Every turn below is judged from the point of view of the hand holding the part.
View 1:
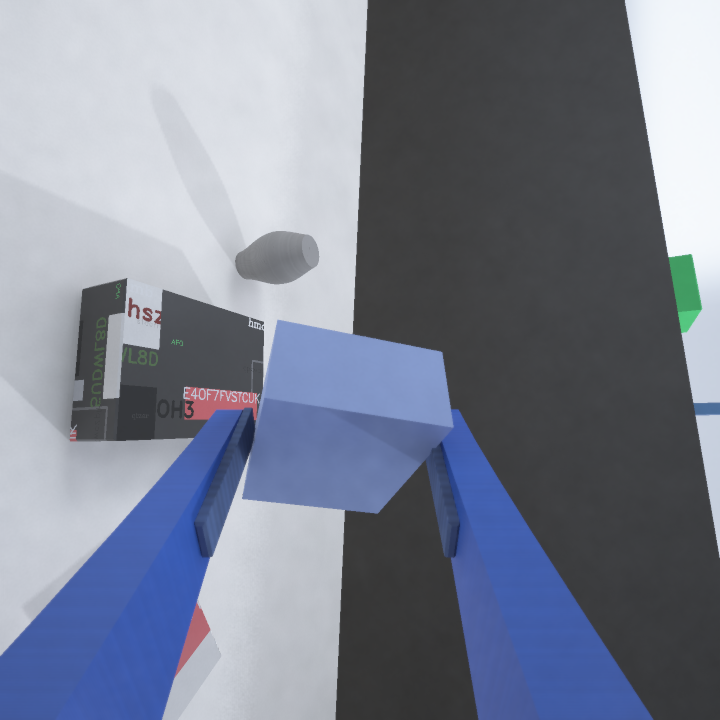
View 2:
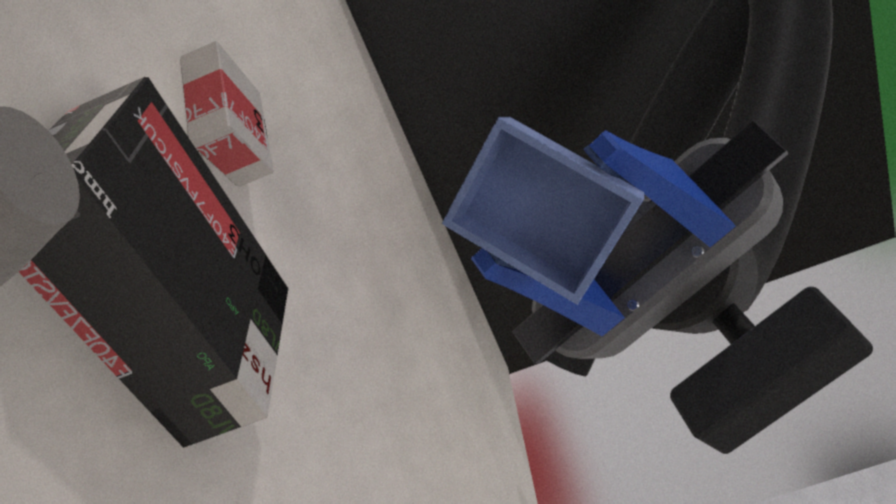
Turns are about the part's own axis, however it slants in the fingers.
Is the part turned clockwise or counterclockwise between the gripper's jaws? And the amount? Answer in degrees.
16° clockwise

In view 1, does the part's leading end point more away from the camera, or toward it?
away

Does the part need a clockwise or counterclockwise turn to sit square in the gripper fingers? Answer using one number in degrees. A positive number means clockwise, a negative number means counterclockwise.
-16
